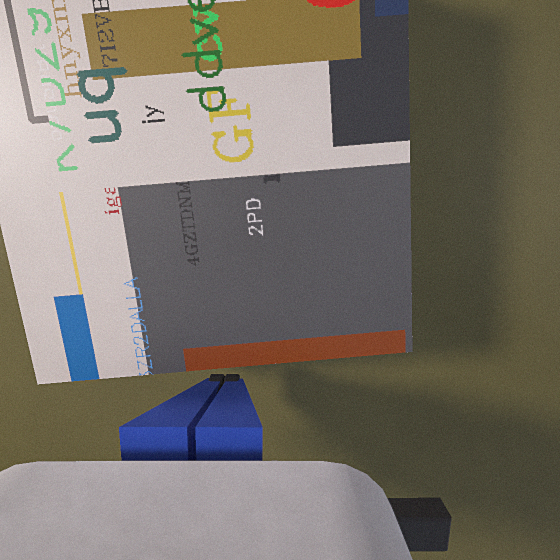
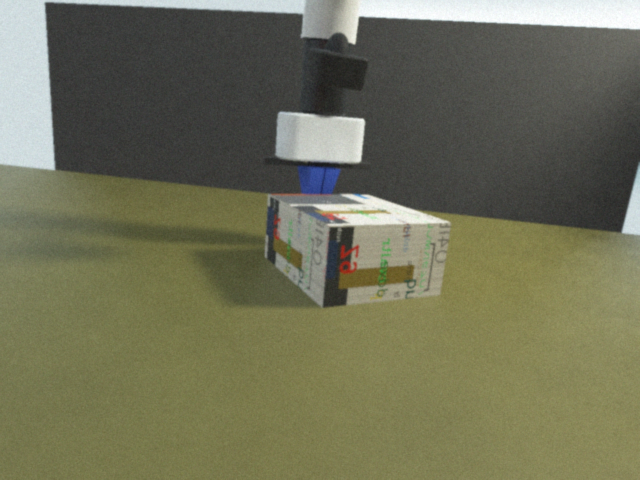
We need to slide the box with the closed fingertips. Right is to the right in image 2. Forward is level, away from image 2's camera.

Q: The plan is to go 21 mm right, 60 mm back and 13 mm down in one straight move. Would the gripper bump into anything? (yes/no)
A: yes
